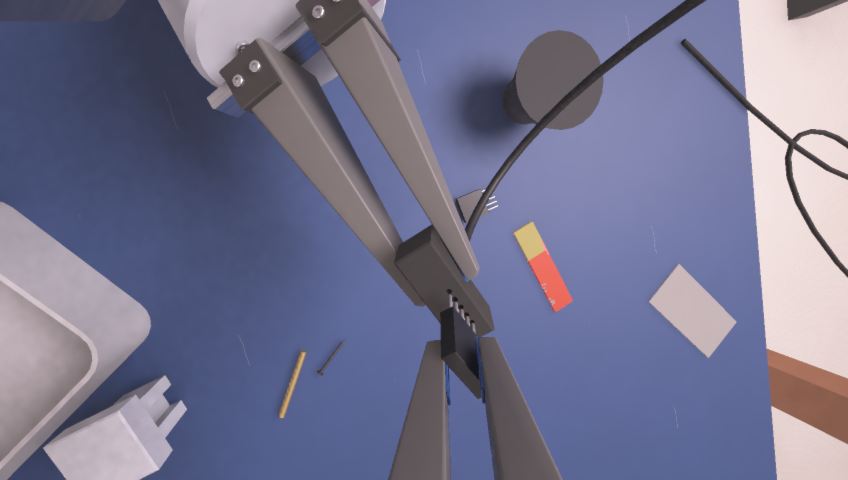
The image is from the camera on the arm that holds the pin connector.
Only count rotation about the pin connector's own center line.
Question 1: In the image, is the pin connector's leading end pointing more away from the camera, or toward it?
Away
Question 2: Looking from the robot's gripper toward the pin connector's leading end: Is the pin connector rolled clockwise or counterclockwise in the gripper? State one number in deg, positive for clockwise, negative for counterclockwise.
-28
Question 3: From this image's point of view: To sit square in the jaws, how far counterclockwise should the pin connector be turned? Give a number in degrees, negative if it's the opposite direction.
-28
